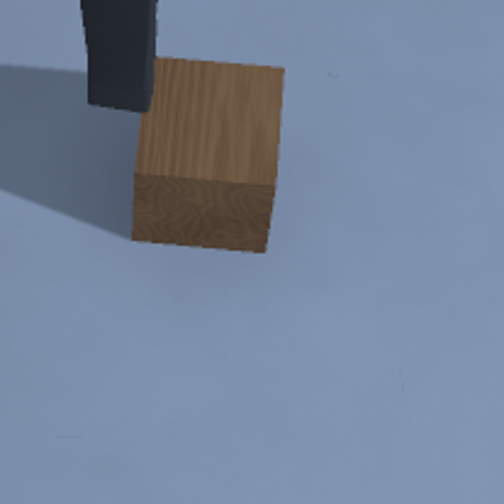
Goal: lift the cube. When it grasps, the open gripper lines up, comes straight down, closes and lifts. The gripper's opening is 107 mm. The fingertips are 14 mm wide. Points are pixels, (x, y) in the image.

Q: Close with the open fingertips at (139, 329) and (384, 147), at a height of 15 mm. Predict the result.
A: It slips out as the fingers close.
